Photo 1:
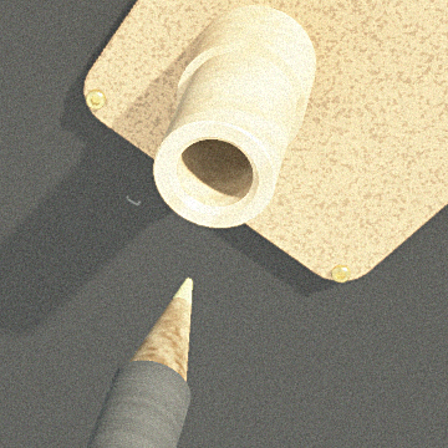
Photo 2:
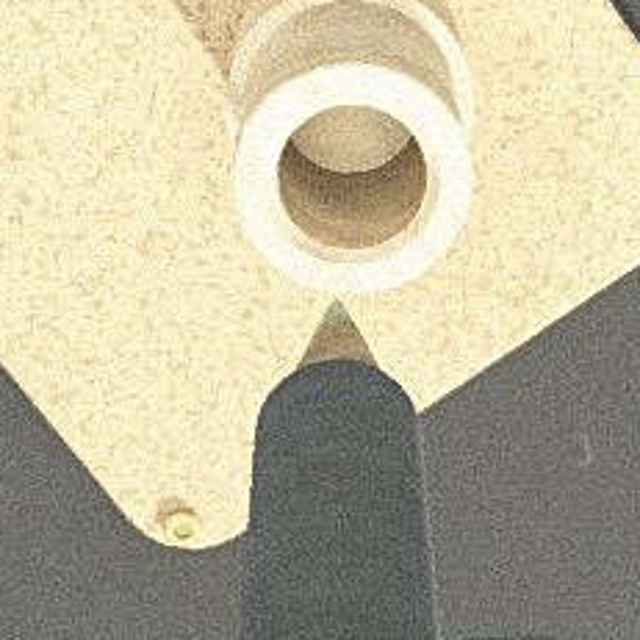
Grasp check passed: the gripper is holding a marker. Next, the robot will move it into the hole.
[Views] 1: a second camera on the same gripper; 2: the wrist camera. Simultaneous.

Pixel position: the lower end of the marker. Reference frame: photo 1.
x=188, y=281
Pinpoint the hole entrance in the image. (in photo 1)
x=213, y=177
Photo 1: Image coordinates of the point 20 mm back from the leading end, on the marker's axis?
x=164, y=350
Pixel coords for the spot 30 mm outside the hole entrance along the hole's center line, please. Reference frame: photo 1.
x=182, y=261
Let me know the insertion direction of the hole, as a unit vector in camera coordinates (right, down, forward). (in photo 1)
[0.27, -0.66, 0.70]
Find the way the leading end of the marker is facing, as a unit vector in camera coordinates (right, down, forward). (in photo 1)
[0.27, -0.65, 0.71]
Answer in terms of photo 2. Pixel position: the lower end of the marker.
x=336, y=306
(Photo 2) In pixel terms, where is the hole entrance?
x=351, y=180
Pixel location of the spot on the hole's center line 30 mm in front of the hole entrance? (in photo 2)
x=353, y=272
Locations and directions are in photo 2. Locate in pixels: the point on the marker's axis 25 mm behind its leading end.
x=337, y=411
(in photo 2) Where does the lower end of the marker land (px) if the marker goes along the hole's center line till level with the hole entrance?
x=336, y=196
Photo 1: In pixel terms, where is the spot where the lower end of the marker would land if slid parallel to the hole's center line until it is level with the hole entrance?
x=223, y=181
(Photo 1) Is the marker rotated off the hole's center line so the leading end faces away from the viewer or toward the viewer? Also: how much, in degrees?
0 degrees
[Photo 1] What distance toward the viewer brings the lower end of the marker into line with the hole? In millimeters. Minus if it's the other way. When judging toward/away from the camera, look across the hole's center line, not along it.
0
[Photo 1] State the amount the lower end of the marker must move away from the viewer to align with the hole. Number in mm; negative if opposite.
0
